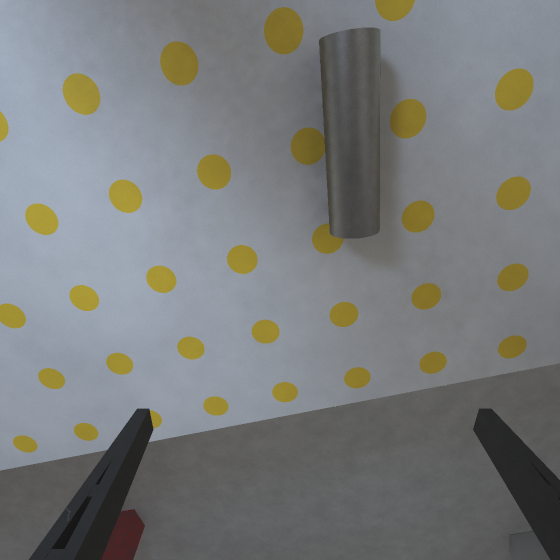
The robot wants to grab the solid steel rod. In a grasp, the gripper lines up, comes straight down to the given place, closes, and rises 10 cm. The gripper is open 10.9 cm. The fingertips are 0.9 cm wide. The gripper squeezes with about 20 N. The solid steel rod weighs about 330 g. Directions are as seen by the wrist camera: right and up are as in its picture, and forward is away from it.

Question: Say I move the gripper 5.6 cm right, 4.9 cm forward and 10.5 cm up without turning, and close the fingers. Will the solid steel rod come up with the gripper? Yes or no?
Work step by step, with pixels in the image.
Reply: Open fingertips: (305, 157) and (535, 156)
Their height above the table: 1.2 cm
Way in: clear.
The fingers overlap it by 1.3 cm from their tips.
Width at the pads: 2.6 cm
Once gripped, the pads press on it about 5° from head-on.
Weight: about 330 g
Center of mass: (352, 143), 0.6 cm horizontally from the middle of where it's gripped
The pads can hold that.
Answer: Yes

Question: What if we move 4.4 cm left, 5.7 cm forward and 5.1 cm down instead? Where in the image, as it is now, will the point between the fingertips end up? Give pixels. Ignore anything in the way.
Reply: (214, 476)

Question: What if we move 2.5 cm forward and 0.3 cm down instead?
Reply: (307, 401)

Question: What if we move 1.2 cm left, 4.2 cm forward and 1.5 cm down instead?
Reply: (278, 415)

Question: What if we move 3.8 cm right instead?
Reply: (426, 419)

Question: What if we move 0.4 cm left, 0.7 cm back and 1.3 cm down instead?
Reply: (301, 466)

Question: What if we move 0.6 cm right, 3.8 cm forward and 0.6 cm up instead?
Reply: (318, 371)
